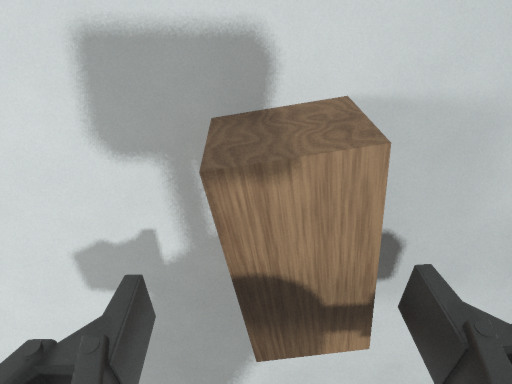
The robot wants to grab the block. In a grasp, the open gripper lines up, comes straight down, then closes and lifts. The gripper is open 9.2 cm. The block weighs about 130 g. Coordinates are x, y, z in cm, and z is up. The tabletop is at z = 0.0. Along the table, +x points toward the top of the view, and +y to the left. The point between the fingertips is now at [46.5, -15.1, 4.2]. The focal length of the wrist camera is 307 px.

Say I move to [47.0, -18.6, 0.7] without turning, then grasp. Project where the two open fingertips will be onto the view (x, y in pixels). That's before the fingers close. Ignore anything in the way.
[248, 221] and [451, 215]

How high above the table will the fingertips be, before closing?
0.7 cm

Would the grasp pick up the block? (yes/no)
no

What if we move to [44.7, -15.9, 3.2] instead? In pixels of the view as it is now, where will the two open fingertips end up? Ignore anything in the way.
[185, 303] and [403, 294]

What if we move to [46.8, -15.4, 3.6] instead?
[162, 276] and [410, 267]

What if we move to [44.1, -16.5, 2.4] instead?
[202, 296] and [404, 288]

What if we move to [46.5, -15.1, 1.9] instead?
[163, 250] and [382, 243]

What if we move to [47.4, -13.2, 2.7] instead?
[103, 251] and [346, 243]

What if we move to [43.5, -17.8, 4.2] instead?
[229, 340] and [448, 331]

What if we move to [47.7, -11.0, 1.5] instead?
[59, 225] and [286, 217]

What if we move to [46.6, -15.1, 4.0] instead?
[150, 291] and [403, 282]
